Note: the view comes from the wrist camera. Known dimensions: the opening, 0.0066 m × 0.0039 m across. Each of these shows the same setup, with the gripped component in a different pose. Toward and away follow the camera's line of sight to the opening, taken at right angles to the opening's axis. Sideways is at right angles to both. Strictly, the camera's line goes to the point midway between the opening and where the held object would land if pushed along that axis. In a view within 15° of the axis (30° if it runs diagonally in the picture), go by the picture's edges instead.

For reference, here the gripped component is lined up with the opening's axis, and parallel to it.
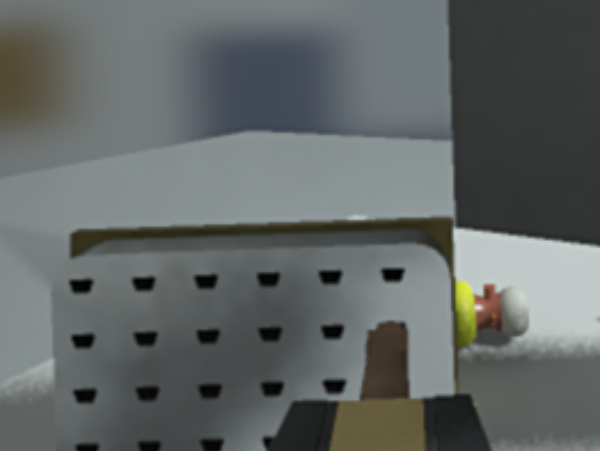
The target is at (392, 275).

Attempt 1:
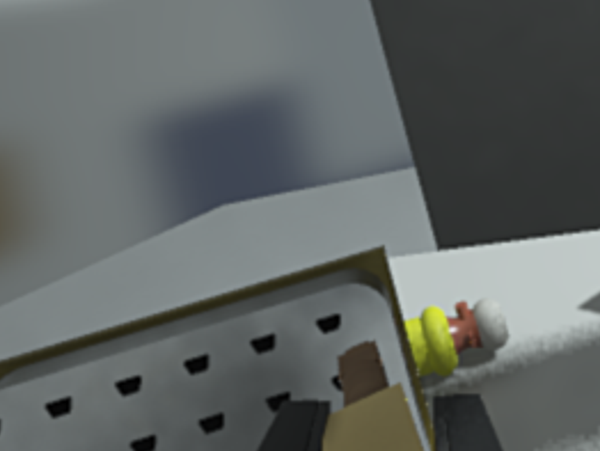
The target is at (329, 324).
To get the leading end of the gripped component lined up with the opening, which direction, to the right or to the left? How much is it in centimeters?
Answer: 0.77 cm left

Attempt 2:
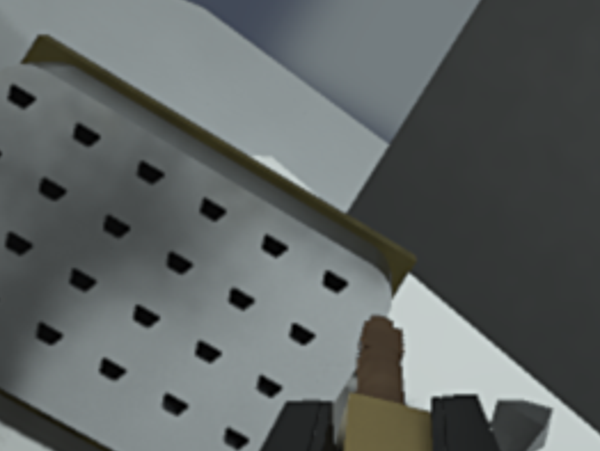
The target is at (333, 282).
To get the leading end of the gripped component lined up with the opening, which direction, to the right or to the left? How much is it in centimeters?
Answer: 1.21 cm left

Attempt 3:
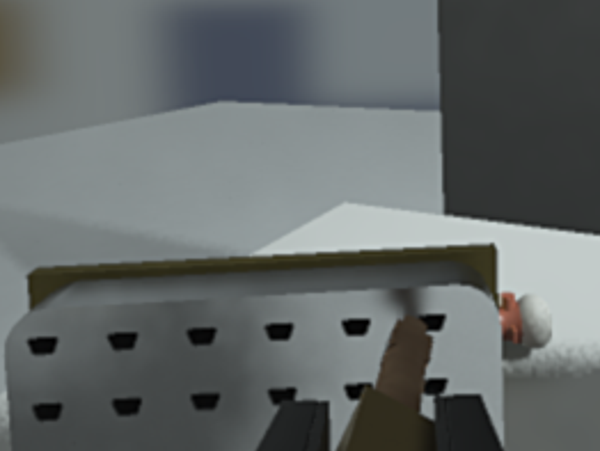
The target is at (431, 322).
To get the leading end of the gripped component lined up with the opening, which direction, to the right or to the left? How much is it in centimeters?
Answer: 0.39 cm right

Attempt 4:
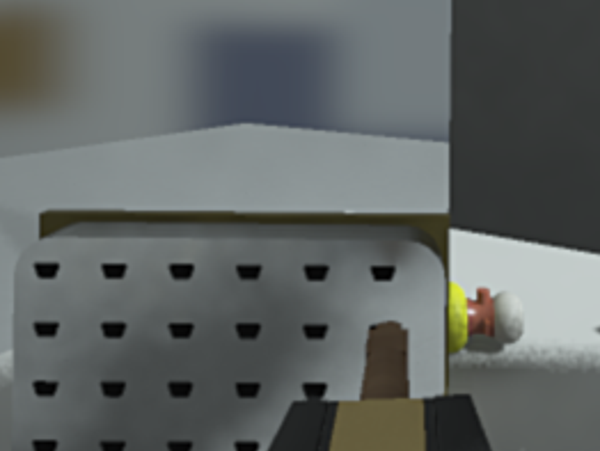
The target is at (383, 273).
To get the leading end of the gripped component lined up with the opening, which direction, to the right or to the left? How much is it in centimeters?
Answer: 0.27 cm left

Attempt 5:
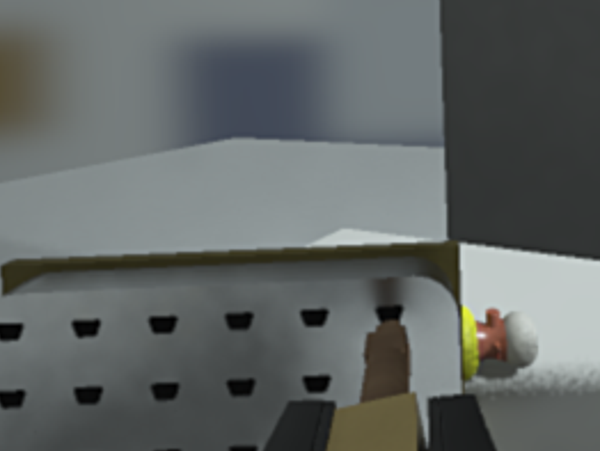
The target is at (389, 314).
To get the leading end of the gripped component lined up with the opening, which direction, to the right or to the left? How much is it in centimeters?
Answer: 0.01 cm left

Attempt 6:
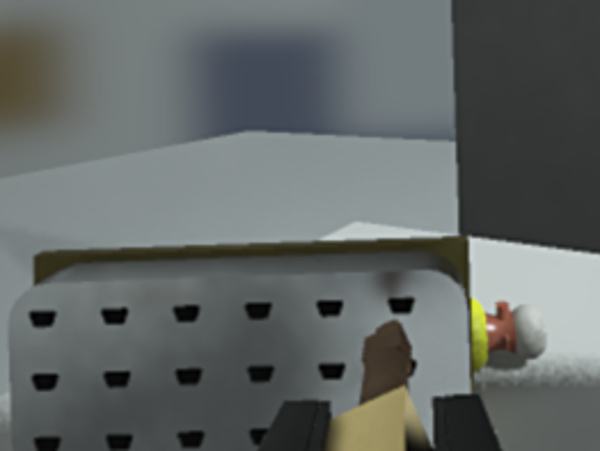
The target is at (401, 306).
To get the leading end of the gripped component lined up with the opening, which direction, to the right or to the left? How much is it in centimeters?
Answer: 0.27 cm right

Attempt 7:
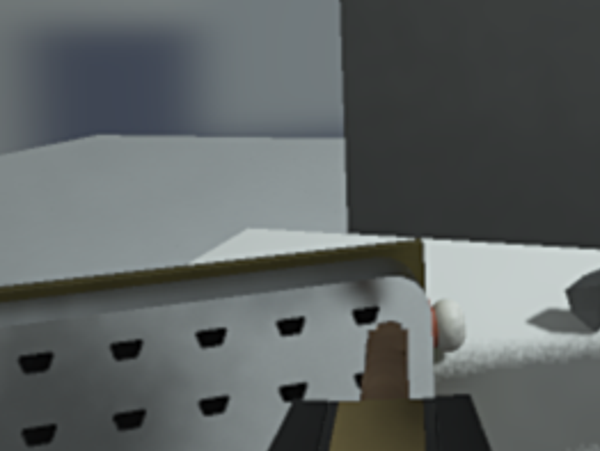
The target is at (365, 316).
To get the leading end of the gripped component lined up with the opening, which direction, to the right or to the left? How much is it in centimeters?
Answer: 0.46 cm left
